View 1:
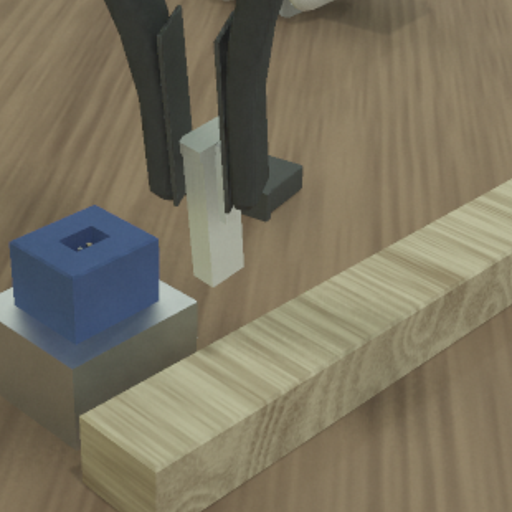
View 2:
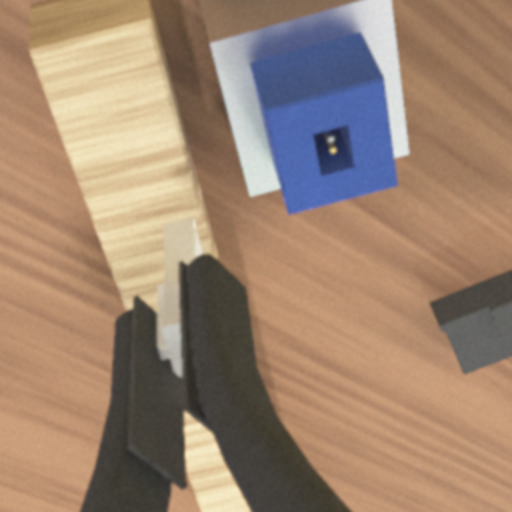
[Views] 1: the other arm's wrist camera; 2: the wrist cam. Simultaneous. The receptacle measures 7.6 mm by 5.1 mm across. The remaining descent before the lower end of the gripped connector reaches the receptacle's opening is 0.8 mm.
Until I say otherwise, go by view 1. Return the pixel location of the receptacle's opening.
(84, 238)

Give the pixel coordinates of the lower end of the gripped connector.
(219, 272)

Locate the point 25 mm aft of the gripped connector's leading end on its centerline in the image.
(209, 144)

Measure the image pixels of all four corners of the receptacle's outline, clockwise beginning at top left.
(57, 241), (91, 225), (110, 236), (76, 252)

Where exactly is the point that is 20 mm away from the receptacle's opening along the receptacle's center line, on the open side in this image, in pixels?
(79, 132)

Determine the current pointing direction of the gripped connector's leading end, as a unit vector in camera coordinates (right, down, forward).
[0.05, 0.76, 0.65]

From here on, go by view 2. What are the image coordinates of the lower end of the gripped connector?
(183, 239)

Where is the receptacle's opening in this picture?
(334, 151)

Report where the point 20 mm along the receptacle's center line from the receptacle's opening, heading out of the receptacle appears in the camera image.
(369, 240)

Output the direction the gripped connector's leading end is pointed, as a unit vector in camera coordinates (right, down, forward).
[-0.03, -0.55, 0.84]

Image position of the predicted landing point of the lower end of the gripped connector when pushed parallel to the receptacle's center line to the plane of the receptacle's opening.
(183, 236)

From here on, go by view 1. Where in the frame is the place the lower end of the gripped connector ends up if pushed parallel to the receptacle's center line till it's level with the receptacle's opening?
(219, 276)

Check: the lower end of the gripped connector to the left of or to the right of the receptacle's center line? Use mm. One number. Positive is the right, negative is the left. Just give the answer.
22.4

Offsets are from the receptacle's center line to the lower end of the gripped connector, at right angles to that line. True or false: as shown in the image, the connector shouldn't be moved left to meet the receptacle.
False

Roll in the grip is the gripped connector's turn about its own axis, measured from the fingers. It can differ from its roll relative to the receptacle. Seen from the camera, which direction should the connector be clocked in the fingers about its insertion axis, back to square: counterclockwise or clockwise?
counterclockwise

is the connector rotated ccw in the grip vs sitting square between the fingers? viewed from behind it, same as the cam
no

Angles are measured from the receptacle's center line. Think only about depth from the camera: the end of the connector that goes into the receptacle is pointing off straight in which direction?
Away from the camera

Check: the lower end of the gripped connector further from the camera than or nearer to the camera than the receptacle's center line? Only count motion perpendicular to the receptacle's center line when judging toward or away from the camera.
Nearer

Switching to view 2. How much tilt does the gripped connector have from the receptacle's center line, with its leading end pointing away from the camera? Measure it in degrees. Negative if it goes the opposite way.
9.2

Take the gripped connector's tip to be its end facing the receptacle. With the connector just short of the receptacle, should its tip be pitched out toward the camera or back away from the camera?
Out toward the camera
